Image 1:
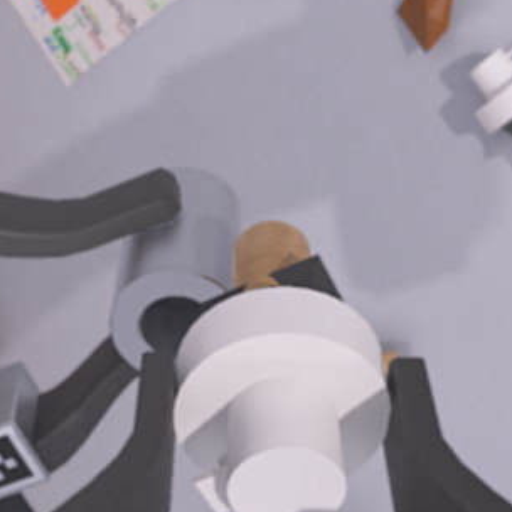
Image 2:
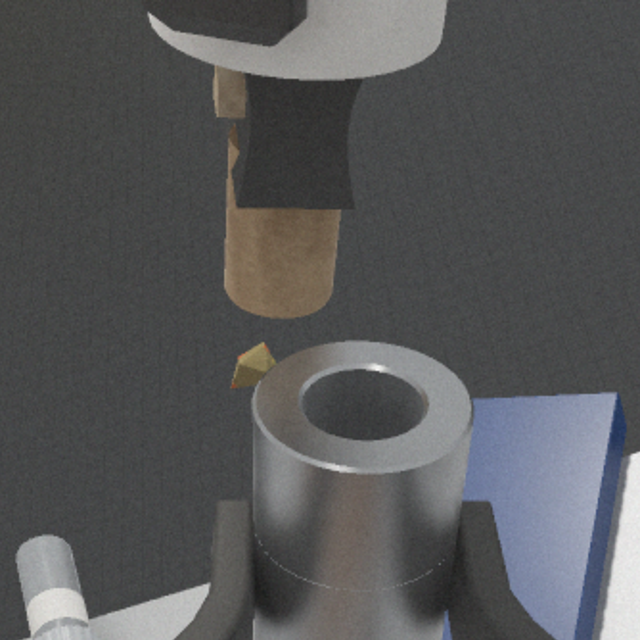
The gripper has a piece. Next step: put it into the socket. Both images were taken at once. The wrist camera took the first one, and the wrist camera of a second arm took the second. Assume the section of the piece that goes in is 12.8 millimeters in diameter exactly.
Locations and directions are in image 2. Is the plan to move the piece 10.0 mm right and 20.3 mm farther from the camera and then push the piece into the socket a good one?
No. That move goes the wrong way. Swing the piece's rear end 3° left, pivoting on its tip. Move the piece 10.0 mm right and 20.3 mm closer to the camera. Then guide it straight in.
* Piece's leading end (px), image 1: (271, 252)
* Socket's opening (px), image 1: (177, 328)
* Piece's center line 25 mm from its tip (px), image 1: (277, 346)
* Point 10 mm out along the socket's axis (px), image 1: (174, 362)
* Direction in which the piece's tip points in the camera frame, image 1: [-0.01, -0.66, 0.75]
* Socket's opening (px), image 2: (363, 400)
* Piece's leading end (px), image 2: (278, 290)
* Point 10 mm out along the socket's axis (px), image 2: (368, 318)
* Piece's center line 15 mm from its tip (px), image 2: (286, 169)
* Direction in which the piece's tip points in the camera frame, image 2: [-0.06, 0.72, 0.70]
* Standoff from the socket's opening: 1.0 mm
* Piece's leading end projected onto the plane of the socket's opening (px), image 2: (278, 297)
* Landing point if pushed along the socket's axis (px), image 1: (271, 249)
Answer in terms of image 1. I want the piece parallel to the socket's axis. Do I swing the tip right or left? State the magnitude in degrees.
1° right
